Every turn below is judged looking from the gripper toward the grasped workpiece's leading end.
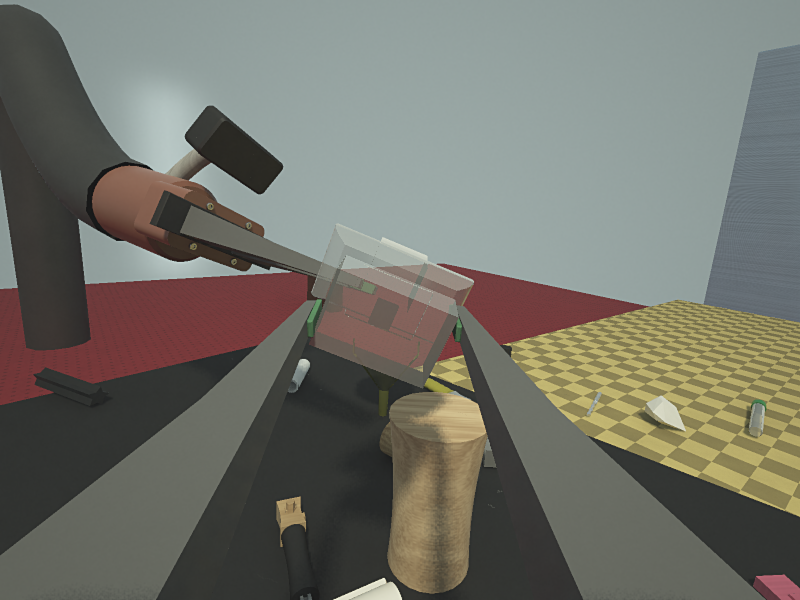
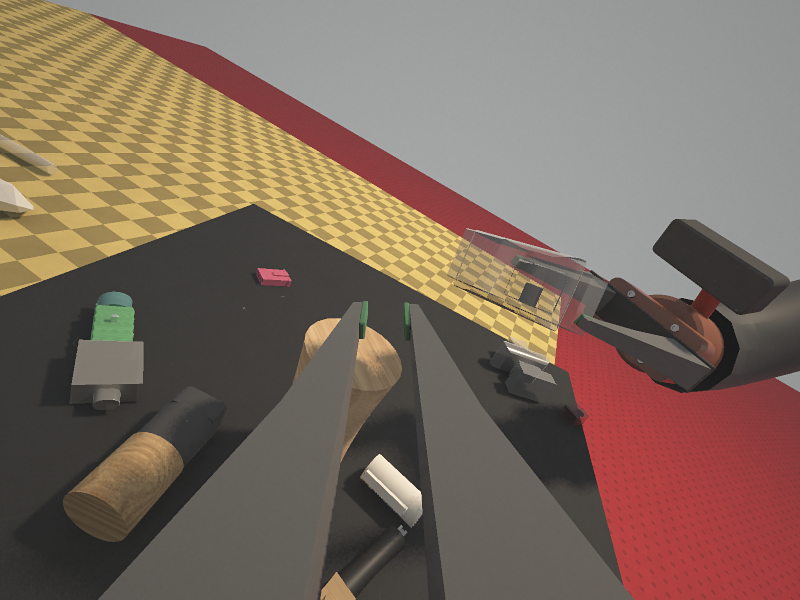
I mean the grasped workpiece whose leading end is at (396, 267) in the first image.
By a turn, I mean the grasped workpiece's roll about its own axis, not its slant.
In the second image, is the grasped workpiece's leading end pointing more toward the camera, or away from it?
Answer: toward

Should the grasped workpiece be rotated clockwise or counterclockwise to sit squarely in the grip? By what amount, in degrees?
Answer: counterclockwise, 19.8 deg

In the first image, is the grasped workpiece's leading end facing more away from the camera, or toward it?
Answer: away

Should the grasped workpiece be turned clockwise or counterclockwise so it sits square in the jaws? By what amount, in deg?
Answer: counterclockwise, 19.8 deg
